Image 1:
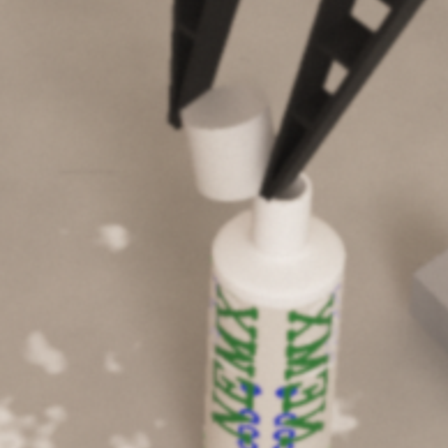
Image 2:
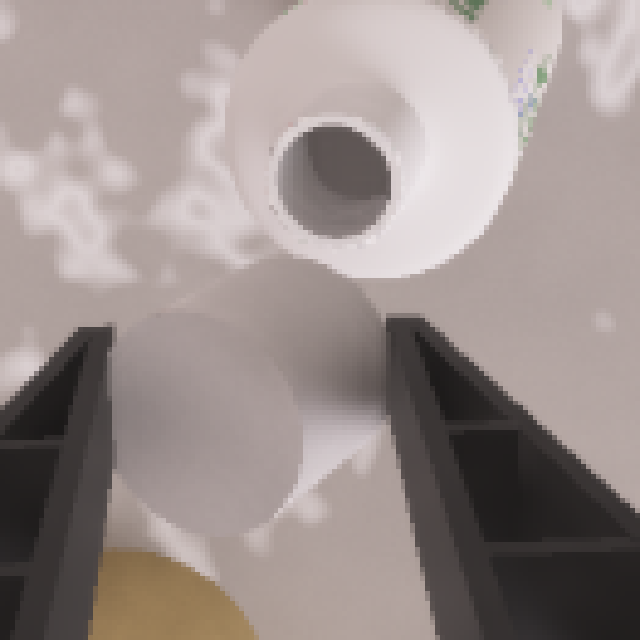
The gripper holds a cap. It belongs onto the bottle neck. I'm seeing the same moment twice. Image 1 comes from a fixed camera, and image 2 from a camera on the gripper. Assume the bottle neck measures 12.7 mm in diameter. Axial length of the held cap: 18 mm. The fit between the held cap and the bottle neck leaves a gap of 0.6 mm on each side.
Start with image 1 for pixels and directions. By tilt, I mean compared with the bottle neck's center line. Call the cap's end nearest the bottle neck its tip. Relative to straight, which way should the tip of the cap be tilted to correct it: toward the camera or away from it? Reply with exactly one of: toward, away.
away
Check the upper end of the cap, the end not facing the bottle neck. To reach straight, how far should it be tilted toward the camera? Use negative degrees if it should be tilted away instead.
10°
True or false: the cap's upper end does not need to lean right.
false
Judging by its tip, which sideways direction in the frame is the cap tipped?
Right
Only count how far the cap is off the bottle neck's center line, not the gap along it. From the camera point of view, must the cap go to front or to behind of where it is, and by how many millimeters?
To behind, 10 mm
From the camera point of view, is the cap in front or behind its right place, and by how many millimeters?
In front, 10 mm
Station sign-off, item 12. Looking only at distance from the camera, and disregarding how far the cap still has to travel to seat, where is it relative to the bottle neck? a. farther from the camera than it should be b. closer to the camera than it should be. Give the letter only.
b
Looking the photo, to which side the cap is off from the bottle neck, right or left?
Left
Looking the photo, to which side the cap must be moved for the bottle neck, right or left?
Right
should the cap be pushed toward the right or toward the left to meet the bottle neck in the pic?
toward the right
